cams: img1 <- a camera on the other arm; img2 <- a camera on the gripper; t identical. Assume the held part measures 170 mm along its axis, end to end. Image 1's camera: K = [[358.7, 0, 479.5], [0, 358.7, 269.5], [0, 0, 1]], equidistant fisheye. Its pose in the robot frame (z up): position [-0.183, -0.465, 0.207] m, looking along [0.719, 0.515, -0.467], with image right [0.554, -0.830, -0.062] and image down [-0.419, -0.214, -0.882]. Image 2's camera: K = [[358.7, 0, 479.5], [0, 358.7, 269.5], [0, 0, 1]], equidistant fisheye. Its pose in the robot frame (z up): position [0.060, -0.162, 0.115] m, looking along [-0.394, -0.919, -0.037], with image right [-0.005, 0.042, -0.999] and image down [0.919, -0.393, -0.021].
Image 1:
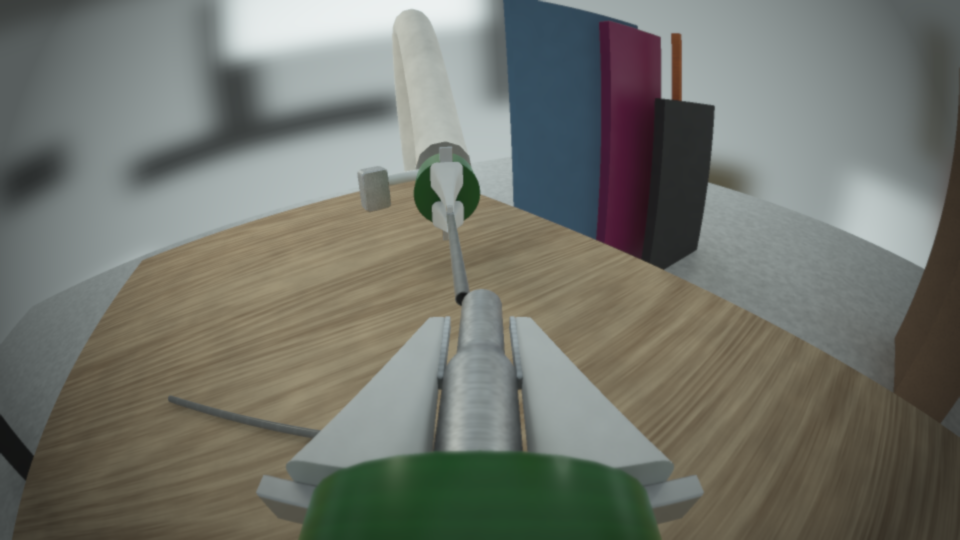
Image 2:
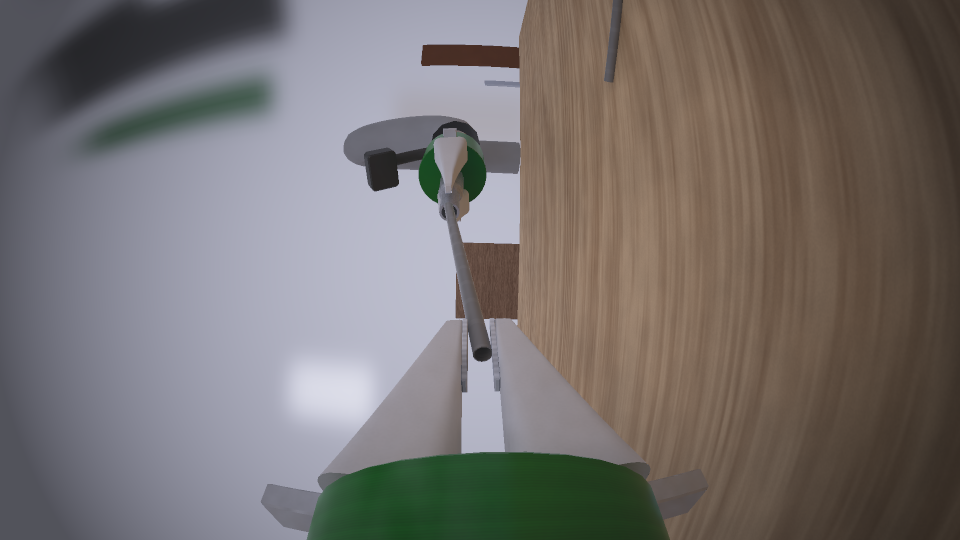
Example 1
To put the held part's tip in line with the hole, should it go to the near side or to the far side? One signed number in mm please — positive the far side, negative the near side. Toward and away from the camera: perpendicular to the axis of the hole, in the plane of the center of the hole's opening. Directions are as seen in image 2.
+8
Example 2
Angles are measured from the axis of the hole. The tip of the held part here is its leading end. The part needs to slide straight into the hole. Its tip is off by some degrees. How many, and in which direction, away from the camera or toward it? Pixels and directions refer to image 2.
8.1 degrees, away from the camera.
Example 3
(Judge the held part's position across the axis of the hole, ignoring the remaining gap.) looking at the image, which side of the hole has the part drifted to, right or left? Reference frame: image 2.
left
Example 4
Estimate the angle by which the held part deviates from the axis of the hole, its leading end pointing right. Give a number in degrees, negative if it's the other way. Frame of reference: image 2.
-5.0
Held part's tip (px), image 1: (463, 298)
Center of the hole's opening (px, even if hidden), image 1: (481, 306)
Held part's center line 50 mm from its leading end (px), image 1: (457, 259)
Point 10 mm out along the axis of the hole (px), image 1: (482, 293)
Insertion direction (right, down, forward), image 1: [-0.02, 0.45, -0.89]
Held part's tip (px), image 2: (448, 206)
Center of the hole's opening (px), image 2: (449, 212)
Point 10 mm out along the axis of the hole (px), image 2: (448, 217)
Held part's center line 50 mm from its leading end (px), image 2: (453, 228)
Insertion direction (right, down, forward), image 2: [-0.04, -0.56, 0.83]
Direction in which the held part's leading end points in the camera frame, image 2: [-0.14, -0.44, 0.89]
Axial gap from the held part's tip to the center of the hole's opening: 6 mm
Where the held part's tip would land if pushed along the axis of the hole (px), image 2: (448, 203)
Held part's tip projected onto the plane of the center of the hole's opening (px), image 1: (462, 306)
